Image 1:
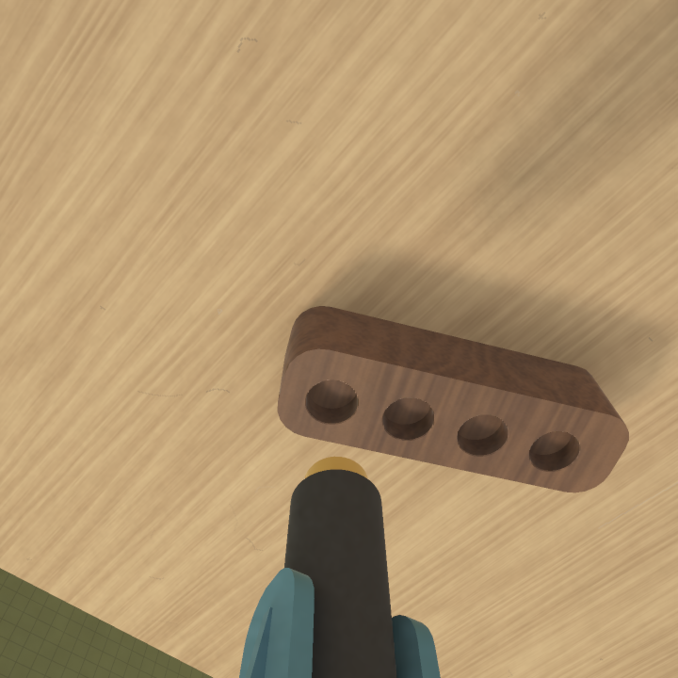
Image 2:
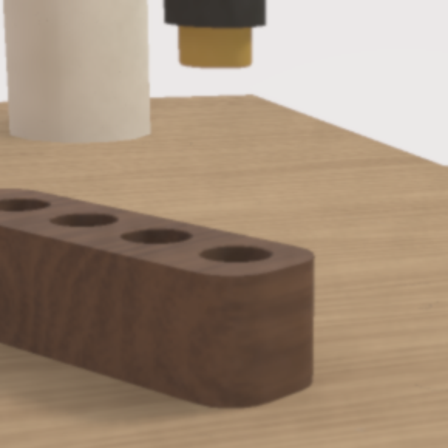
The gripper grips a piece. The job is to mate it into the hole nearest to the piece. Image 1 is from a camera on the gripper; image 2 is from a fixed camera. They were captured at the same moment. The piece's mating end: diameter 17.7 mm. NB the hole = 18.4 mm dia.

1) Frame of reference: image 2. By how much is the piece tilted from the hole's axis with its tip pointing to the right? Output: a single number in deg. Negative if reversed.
0

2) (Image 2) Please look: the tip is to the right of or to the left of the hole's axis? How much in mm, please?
left, 5 mm

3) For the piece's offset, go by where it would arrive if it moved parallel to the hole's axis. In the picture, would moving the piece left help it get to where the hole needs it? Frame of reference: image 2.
No

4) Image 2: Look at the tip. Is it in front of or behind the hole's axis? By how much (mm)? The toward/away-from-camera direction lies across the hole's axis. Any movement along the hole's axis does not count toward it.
in front, 5 mm
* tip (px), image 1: (336, 480)
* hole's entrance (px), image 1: (331, 402)
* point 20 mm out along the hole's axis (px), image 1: (331, 437)
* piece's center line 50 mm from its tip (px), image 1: (335, 643)
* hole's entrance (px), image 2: (235, 253)
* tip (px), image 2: (215, 65)
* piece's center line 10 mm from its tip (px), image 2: (215, 22)
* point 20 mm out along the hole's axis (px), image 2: (235, 175)
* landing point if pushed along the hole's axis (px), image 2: (217, 258)
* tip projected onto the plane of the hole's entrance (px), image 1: (336, 387)
